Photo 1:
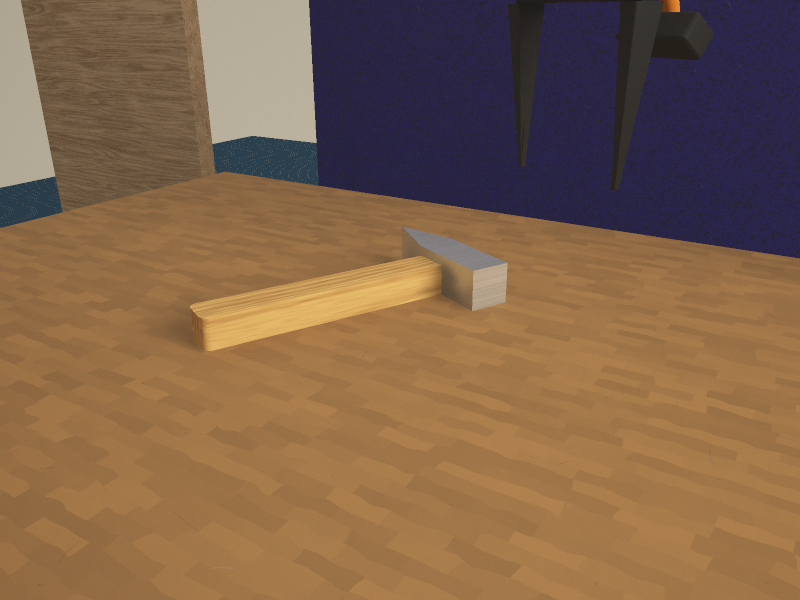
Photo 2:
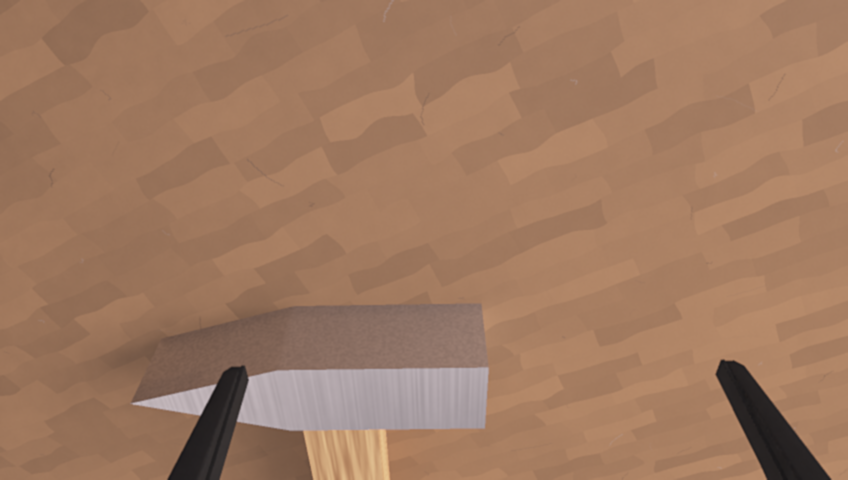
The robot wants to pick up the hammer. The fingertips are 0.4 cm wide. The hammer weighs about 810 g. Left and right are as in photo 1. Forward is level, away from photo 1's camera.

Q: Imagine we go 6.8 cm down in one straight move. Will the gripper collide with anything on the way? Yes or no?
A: No
